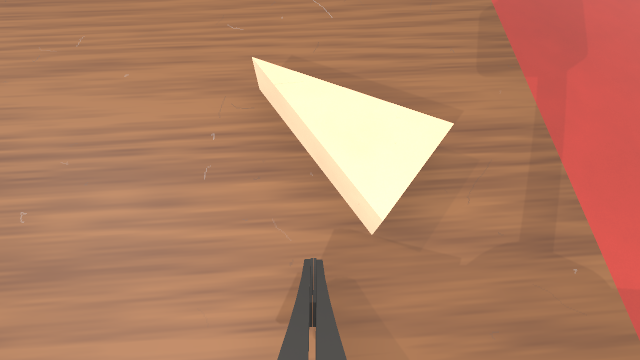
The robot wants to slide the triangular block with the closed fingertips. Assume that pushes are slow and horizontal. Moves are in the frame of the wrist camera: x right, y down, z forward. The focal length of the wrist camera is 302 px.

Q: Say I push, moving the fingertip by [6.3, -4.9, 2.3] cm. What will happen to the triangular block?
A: It slides, and turns counterclockwise by about 45° (seen from above).

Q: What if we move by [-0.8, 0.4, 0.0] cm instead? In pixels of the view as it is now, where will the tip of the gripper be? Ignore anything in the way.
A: [296, 278]

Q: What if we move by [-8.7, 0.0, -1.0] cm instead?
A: [114, 276]

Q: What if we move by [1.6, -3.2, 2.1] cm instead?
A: [343, 199]

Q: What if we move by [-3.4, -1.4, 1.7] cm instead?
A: [249, 233]
